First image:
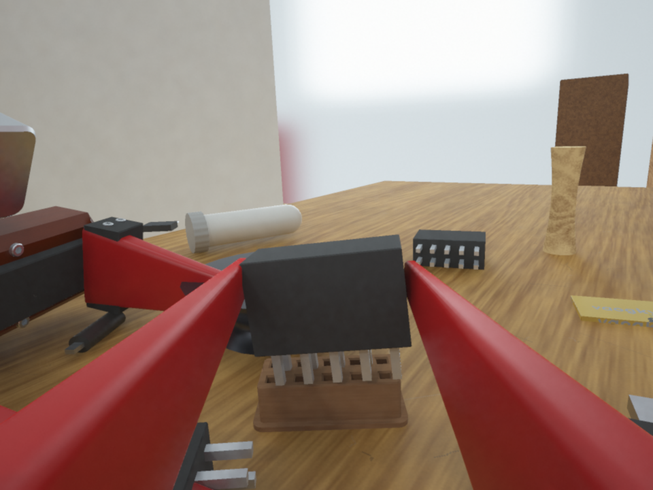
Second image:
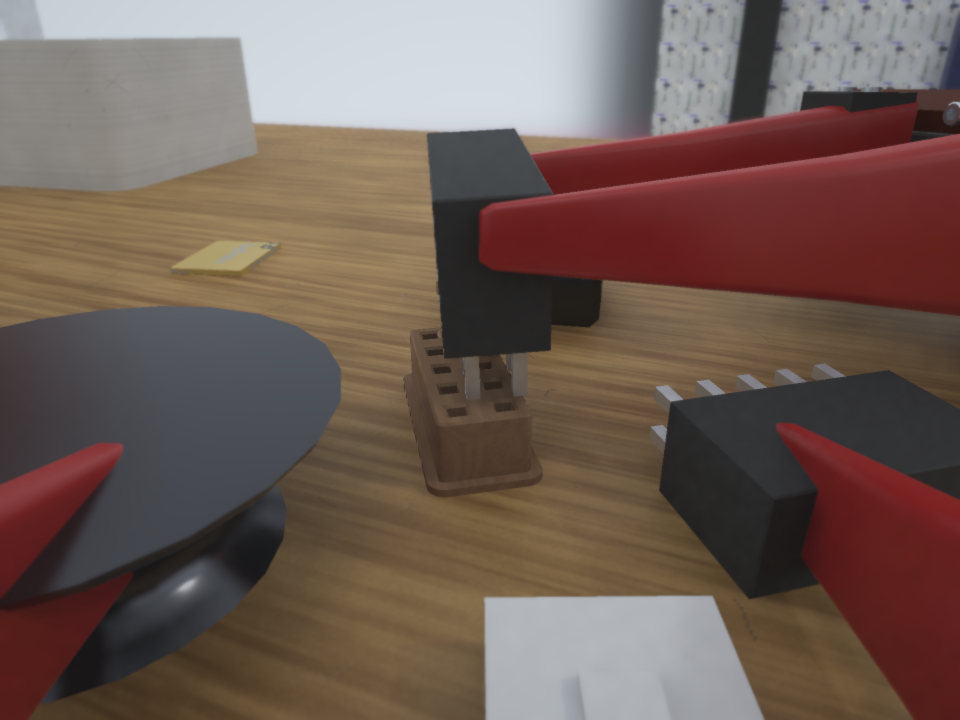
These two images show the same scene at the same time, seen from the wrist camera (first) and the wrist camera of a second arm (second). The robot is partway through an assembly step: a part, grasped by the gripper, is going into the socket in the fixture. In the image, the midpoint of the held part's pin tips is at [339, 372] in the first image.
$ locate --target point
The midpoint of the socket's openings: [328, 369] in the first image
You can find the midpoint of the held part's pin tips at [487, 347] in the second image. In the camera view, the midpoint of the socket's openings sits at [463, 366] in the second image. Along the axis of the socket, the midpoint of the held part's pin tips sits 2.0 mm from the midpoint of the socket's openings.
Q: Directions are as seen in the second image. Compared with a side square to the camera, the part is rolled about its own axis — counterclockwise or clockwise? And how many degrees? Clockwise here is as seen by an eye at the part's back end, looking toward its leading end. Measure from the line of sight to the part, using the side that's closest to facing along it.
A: Counterclockwise, 4°

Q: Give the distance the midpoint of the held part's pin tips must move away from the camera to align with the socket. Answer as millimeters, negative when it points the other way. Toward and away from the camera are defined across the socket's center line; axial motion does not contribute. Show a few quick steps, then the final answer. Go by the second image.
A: The second image: leading end at [487, 347], socket at [463, 366]
The first image: leading end at [339, 372], socket at [328, 369]
Let g be the gap along the axis, d the offset away from the second image's camera, and s the offset to the right in the second image
s ≈ 4.5 mm
In the second image it looks 3.5 mm out along the axis: 0.9 g + 0.44 d - 0.01 s = 3.5
In the first image it looks 3.0 mm across the axis (right is positive): 0.98 d - 0.22 s = 3.0
Solving: g = 1.9 mm, d = 4.1 mm
Answer: -4.1

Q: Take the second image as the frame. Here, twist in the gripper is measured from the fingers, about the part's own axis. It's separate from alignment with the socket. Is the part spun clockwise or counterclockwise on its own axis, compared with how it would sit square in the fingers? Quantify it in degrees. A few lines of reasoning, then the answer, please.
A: Across its leading end, its midline runs from [460, 349] to [514, 345]
Square in the fingers, that would run from [460, 351] to [513, 343]
So it's rolled about 7° clockwise
Answer: Clockwise, 7°

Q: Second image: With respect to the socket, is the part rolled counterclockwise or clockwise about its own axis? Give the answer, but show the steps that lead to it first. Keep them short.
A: Across its leading end, its midline runs from [460, 349] to [514, 345]
Matched to the socket, that would run from [460, 351] to [513, 343]
So it's rolled about 7° clockwise
Answer: Clockwise

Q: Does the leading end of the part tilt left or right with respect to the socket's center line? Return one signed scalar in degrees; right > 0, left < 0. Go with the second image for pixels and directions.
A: 2

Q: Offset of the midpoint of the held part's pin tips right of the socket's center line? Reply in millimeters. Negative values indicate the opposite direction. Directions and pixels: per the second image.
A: 4.5

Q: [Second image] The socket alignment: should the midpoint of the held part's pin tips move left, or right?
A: Left

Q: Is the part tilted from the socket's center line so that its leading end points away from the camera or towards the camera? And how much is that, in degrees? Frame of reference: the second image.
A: Away, 6°

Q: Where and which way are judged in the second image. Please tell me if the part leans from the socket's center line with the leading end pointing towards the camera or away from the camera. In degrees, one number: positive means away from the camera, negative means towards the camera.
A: 6
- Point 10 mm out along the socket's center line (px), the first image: [327, 338]
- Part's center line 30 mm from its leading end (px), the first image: [325, 270]
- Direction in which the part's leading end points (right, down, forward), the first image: [0.13, 0.97, 0.18]
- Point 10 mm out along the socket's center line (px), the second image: [462, 316]
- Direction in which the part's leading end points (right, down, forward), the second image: [0.04, 0.85, 0.52]
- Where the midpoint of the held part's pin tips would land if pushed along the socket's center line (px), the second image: [487, 356]
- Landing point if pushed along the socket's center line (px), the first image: [339, 378]

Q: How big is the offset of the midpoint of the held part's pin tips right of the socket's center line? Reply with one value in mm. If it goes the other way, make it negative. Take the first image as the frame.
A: 3.0

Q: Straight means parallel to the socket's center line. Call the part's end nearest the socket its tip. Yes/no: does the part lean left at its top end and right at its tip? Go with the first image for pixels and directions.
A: yes

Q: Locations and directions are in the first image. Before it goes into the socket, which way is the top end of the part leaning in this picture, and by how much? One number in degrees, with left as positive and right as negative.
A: 5°
